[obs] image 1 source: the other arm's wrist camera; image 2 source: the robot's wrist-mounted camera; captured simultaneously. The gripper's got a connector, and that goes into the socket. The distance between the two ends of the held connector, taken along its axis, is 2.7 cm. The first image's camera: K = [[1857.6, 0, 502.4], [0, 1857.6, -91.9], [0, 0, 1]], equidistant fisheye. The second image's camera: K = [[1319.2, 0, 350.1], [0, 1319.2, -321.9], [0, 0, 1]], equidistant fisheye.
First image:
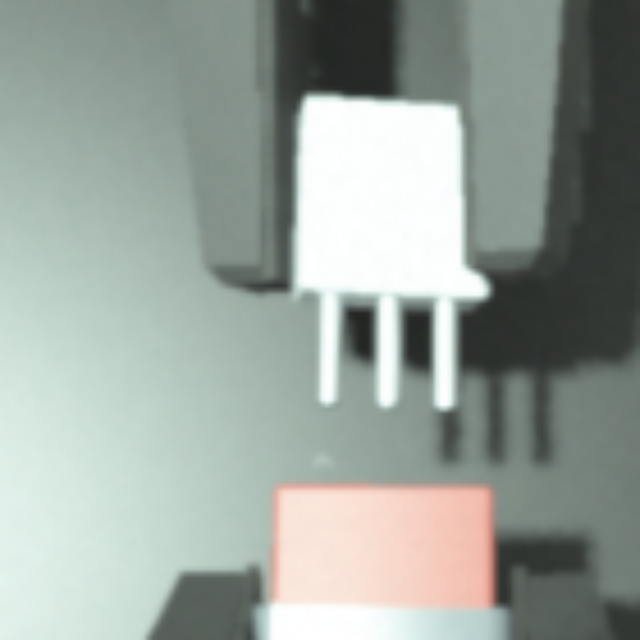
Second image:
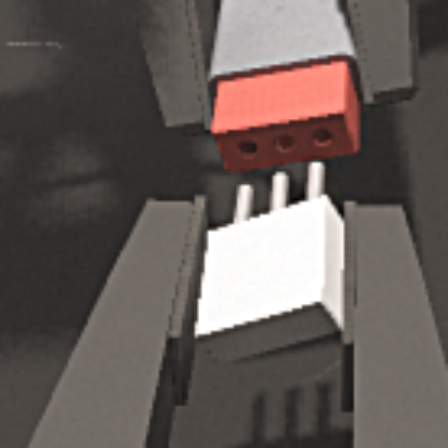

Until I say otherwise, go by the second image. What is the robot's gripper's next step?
Turn the connector 12° clockwise, as seen from its rear end. Then slide it straight in.
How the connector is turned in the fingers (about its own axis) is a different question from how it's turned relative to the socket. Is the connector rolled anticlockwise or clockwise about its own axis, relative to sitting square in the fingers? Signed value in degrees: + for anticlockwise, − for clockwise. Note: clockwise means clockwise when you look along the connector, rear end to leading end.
26
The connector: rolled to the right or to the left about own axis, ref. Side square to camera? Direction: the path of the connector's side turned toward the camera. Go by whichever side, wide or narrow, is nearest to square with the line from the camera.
left
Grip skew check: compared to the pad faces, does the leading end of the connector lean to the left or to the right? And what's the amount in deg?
0°
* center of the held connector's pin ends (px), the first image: (387, 406)
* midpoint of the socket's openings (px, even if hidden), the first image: (386, 491)
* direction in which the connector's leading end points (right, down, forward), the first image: [0.01, 0.91, -0.42]
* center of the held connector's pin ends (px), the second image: (280, 179)
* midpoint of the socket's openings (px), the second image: (284, 143)
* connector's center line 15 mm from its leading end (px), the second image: (274, 260)
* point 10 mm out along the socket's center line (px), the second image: (280, 193)
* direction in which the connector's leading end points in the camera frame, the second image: [0.01, -0.35, 0.94]
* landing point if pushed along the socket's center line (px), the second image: (283, 142)
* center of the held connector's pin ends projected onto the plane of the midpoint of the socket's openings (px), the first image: (386, 490)
